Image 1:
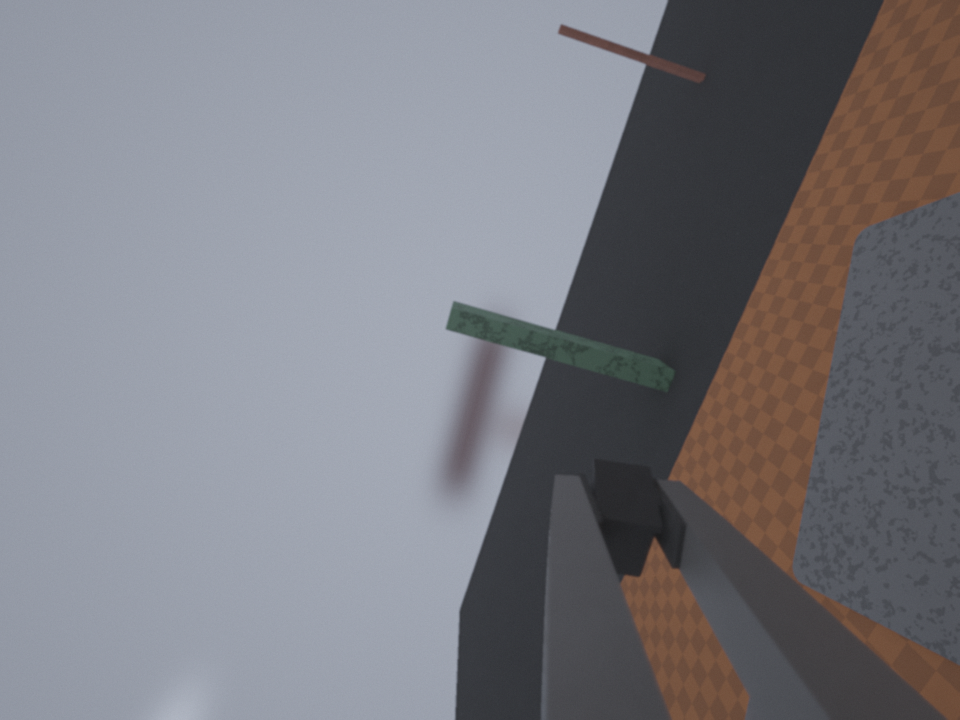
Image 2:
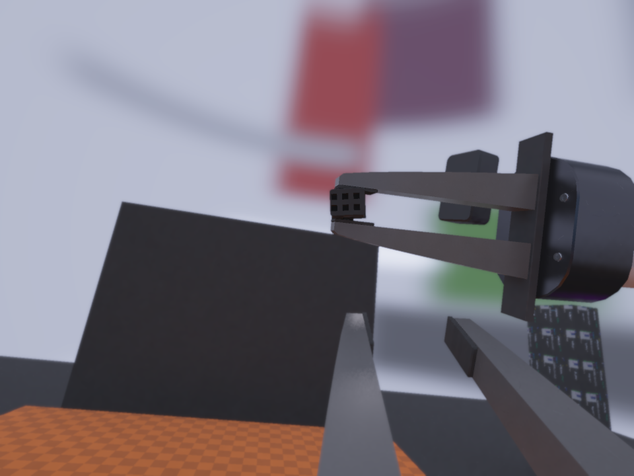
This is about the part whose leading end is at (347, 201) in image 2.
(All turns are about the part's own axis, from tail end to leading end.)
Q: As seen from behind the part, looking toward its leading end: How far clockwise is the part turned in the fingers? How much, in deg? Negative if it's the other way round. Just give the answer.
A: 8
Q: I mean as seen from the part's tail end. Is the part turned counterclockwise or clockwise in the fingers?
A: clockwise
